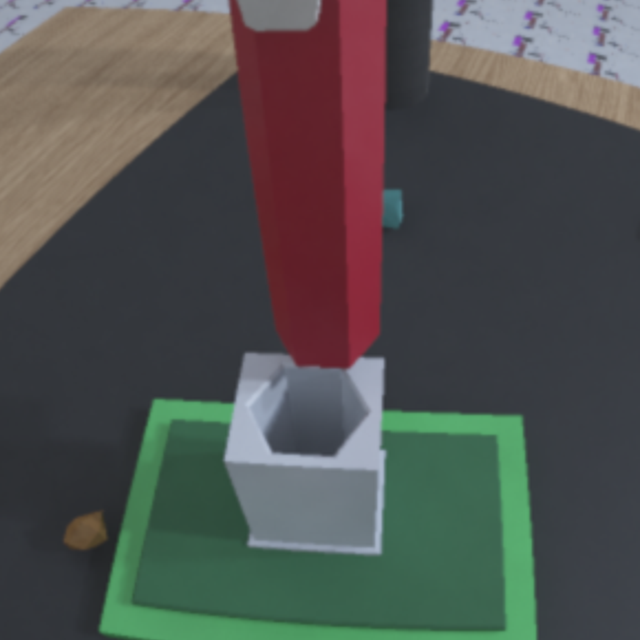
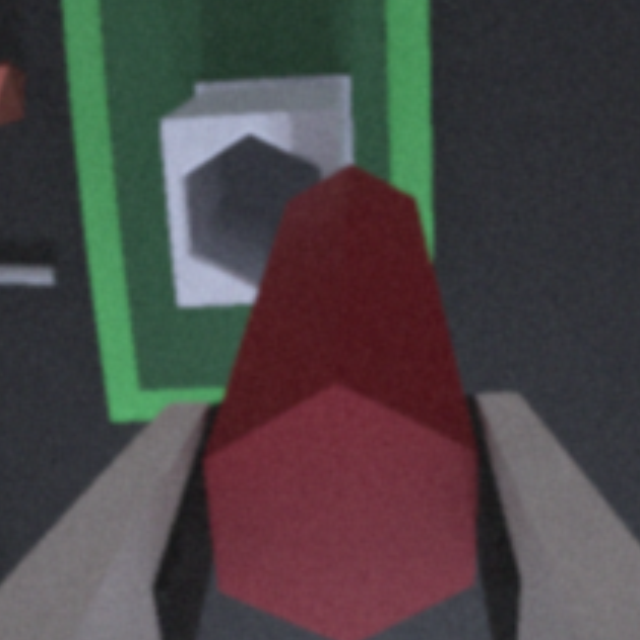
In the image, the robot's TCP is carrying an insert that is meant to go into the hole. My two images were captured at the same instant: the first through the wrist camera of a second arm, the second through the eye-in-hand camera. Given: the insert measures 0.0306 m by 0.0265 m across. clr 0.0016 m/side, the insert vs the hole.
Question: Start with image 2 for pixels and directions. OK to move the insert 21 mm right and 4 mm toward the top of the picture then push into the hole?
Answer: No. That move goes the wrong way. Move the insert 21 mm left and 4 mm toward the top of the picture. Then slide it straight in.
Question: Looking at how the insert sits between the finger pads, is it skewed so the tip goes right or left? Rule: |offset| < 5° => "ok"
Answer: ok
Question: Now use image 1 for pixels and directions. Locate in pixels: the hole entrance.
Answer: [307, 408]
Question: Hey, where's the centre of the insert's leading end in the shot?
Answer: [327, 331]
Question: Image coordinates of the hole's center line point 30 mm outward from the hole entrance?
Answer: [299, 342]
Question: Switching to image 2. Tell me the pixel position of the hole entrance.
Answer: [253, 210]
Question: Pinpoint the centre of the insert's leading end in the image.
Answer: [352, 234]
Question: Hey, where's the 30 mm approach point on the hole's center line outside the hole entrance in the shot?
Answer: [237, 245]
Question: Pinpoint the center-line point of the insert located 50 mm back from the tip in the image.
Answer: [350, 309]
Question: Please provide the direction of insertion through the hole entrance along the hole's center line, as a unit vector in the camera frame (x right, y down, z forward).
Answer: [-0.03, -0.43, 0.90]
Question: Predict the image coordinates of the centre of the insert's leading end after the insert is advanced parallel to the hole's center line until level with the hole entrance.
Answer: [353, 225]
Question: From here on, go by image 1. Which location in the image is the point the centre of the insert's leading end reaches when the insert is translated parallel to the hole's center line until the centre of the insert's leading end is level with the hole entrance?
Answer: [328, 349]
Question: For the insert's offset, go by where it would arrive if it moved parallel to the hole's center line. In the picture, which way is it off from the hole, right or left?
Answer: right
